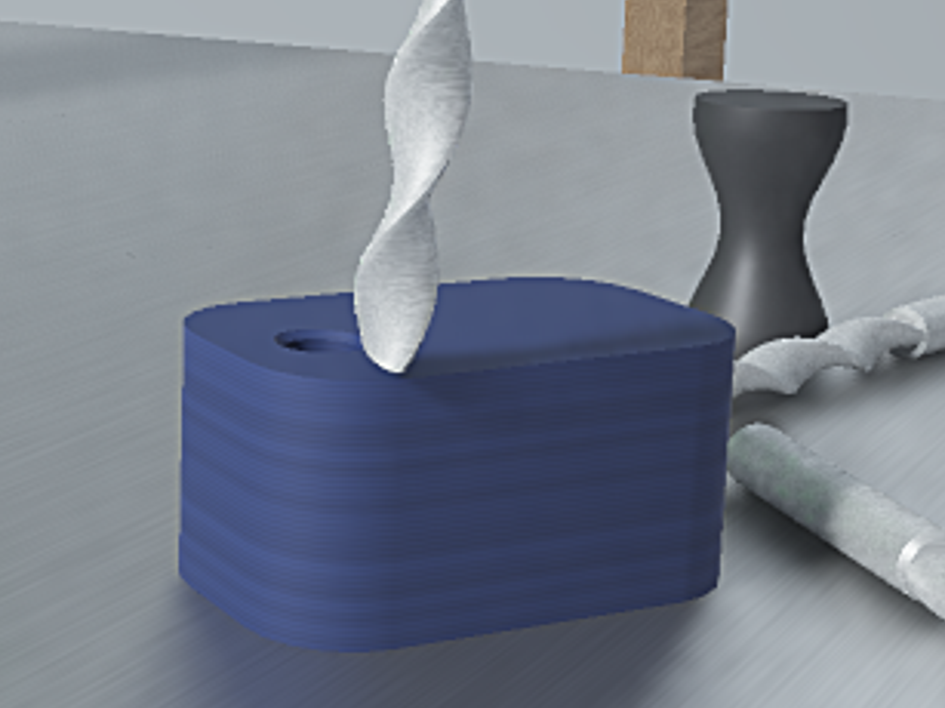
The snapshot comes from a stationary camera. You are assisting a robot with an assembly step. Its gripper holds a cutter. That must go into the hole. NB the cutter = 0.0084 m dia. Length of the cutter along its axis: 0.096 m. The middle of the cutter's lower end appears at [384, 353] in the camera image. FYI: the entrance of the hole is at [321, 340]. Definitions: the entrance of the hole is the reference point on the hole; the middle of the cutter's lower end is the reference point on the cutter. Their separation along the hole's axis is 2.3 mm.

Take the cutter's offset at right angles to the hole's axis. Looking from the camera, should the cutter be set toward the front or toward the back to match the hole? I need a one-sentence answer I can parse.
It should be set toward the back.
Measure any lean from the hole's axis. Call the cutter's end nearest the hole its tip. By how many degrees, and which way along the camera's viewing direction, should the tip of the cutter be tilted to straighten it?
12° toward the camera
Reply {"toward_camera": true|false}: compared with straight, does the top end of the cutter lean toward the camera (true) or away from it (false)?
{"toward_camera": true}
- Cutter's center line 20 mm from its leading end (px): [414, 175]
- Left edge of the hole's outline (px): [281, 338]
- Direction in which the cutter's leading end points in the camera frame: [-0.08, 0.91, 0.40]
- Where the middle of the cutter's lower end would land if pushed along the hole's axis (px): [383, 374]
